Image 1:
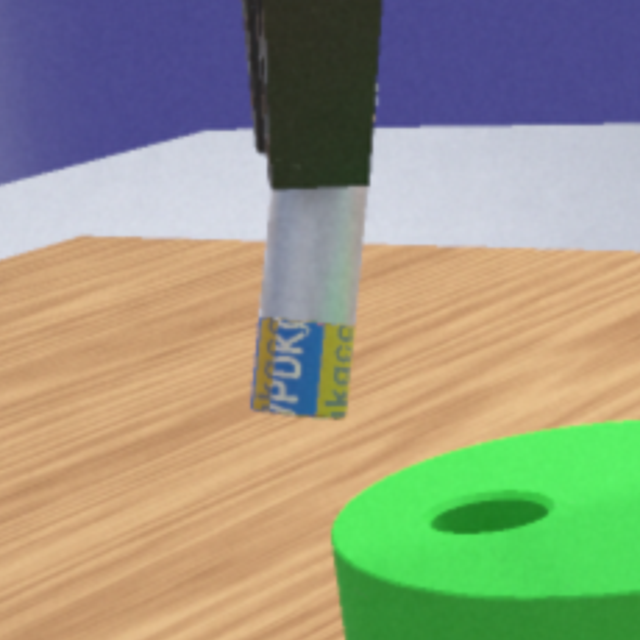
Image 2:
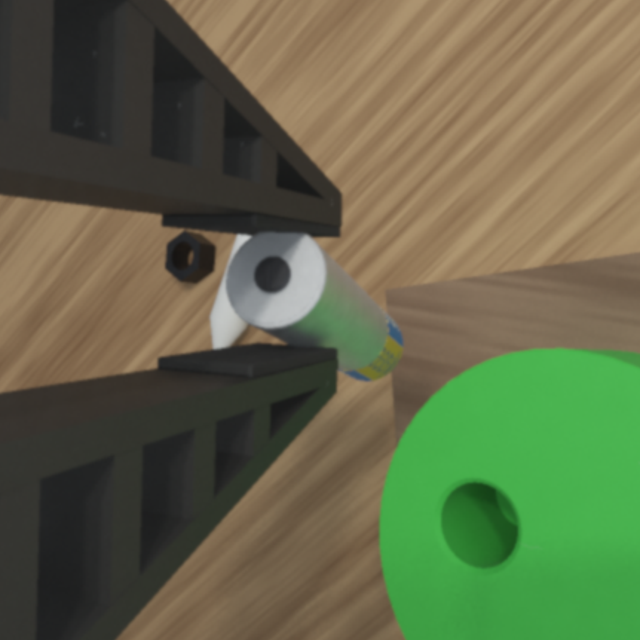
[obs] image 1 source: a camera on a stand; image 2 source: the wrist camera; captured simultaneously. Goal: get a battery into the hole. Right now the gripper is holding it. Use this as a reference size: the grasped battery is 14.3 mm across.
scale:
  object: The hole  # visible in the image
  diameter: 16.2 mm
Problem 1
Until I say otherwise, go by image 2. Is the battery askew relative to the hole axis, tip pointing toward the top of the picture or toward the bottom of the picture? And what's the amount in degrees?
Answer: Down, 6 deg

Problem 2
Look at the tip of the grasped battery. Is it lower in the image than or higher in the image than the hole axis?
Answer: Higher

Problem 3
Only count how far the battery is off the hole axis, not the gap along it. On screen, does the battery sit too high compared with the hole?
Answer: Yes

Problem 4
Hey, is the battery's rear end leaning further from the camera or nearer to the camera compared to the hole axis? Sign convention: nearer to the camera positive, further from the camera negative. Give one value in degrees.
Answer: 17

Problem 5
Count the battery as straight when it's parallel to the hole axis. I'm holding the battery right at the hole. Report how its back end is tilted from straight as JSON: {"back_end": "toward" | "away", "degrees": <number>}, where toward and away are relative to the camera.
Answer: {"back_end": "toward", "degrees": 17}

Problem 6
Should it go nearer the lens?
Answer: Yes

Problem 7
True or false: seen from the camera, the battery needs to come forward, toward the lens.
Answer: True

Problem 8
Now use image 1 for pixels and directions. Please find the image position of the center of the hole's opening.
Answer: [488, 511]

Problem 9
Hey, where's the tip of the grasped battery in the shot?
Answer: [298, 415]

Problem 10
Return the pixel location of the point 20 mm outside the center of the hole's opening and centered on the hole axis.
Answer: [471, 368]

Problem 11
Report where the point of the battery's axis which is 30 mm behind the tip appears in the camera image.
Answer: [317, 212]

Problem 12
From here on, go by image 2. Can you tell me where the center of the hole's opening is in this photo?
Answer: [476, 526]

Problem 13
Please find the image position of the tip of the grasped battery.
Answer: [368, 346]

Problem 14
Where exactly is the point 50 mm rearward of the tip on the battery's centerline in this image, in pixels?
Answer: [274, 275]

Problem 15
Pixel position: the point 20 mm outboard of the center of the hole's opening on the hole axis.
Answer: [433, 552]

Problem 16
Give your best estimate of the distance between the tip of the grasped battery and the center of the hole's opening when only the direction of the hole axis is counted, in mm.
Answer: 9 mm

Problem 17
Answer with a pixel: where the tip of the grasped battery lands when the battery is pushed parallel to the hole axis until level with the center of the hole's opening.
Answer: [389, 346]

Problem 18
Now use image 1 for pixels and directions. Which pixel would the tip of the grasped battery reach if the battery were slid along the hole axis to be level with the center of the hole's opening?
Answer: [305, 470]

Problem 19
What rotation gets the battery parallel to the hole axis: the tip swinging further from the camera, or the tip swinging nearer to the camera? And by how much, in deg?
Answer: Further, 13 deg

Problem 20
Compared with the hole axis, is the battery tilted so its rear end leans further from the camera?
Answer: Yes
